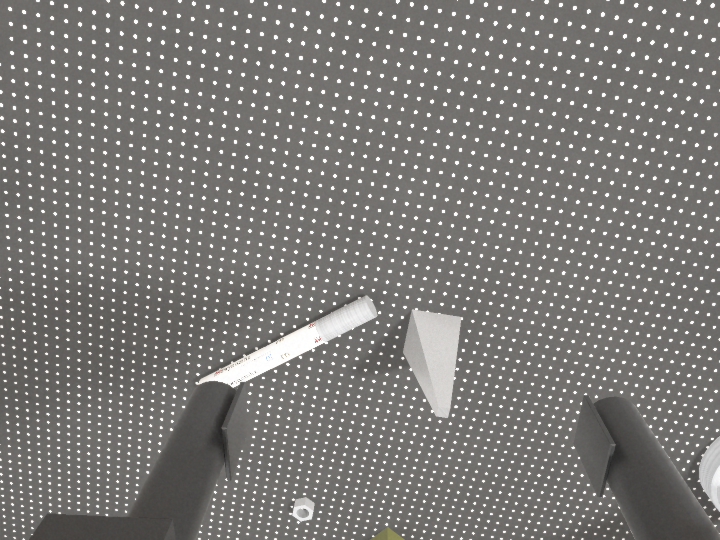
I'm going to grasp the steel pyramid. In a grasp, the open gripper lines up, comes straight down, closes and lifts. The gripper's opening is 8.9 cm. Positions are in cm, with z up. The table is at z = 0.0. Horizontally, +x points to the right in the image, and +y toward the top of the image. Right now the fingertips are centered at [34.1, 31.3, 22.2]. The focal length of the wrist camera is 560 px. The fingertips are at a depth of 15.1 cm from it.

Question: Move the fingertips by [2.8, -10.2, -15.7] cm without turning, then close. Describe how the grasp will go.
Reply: It's held firmly, and lifts cleanly.

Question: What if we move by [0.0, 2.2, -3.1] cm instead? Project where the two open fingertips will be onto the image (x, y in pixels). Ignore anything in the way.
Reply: [264, 284] and [557, 294]

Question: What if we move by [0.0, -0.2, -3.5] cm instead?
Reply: [271, 344] and [543, 354]
